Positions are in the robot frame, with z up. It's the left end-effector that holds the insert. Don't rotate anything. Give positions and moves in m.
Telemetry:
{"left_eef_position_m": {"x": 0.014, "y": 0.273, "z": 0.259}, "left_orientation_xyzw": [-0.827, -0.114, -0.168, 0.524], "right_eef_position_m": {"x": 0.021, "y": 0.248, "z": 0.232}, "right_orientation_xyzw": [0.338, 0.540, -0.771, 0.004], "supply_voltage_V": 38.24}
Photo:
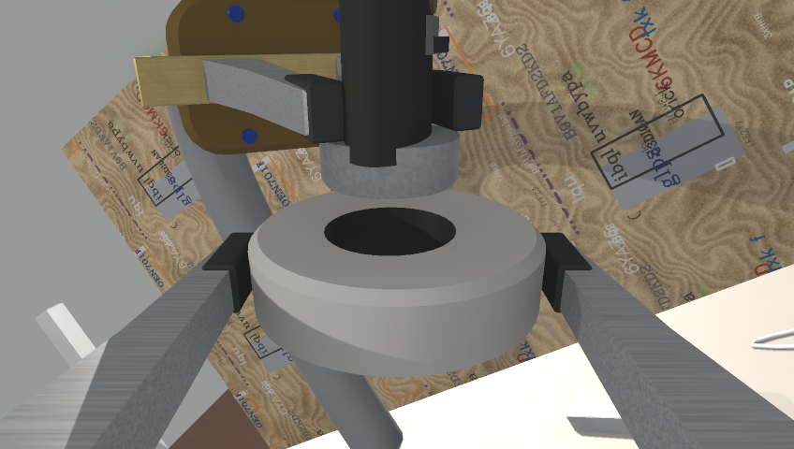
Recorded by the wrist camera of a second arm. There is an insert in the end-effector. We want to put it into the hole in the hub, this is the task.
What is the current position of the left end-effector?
{"x": 0.014, "y": 0.273, "z": 0.259}
